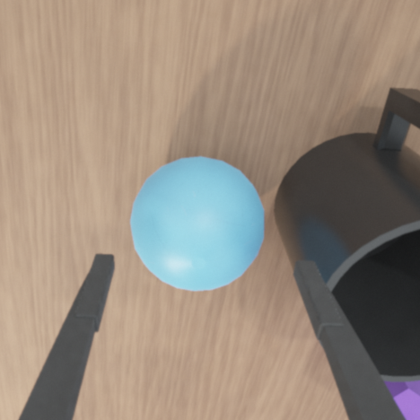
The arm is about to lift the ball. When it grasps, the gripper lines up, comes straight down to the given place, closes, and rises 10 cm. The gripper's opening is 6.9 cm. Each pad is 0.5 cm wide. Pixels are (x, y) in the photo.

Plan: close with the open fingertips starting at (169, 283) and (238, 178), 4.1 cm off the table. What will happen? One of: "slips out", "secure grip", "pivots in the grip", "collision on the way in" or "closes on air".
secure grip
